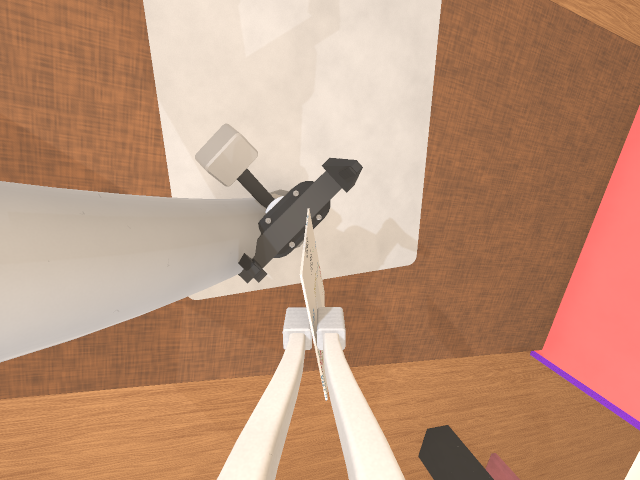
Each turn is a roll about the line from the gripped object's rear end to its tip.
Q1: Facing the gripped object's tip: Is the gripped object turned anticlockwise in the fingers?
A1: no
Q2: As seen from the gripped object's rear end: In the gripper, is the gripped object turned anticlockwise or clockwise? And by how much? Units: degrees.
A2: 9° anticlockwise
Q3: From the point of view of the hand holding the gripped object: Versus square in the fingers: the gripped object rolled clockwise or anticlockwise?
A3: anticlockwise
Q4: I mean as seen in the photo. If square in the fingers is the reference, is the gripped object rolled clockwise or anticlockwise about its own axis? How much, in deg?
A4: 9° anticlockwise
